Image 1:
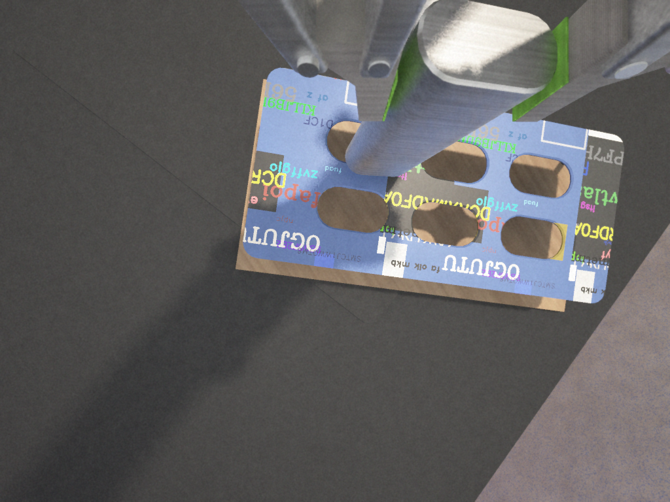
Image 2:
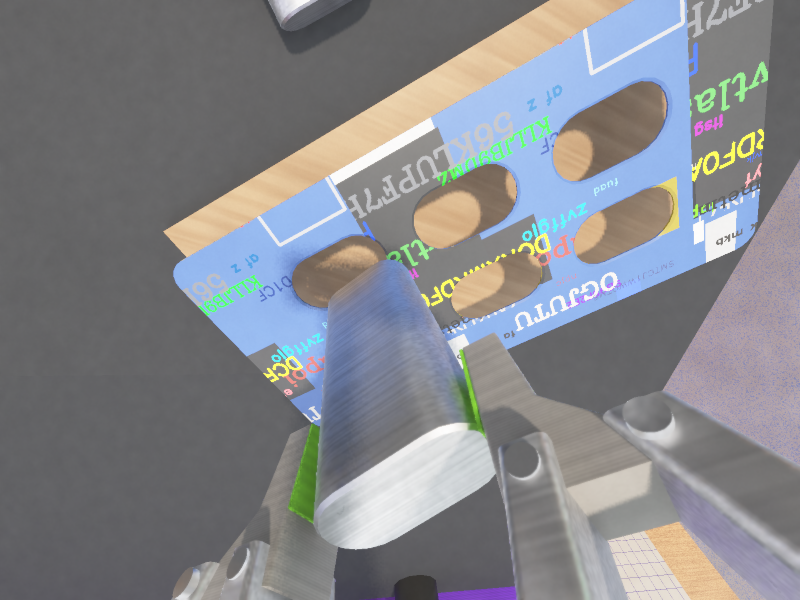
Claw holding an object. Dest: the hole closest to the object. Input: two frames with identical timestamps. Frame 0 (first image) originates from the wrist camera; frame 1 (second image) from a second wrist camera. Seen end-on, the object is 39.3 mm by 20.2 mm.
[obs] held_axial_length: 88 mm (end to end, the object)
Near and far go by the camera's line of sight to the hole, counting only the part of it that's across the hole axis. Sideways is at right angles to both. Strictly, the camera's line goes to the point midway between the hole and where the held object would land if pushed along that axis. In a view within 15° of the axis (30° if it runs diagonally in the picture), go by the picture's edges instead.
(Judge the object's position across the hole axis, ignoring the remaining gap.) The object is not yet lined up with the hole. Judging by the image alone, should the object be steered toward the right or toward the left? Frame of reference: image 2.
Toward the left
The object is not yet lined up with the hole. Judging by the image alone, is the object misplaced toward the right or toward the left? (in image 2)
Toward the right
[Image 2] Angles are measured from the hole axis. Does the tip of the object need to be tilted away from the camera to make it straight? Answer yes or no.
no
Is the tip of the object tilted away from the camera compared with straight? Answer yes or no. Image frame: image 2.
yes
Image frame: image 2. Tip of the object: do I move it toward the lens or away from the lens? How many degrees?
Toward the lens, 3°
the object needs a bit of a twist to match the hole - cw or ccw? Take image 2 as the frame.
cw
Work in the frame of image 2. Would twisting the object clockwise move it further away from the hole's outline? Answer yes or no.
No
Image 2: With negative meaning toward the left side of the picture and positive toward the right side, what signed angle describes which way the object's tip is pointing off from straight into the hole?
-4°
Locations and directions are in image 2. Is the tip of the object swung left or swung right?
It's swung left.
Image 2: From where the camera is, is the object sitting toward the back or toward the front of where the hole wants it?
back
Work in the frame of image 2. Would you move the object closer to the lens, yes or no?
Yes
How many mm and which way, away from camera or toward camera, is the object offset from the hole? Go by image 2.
3.9 mm away from the camera.
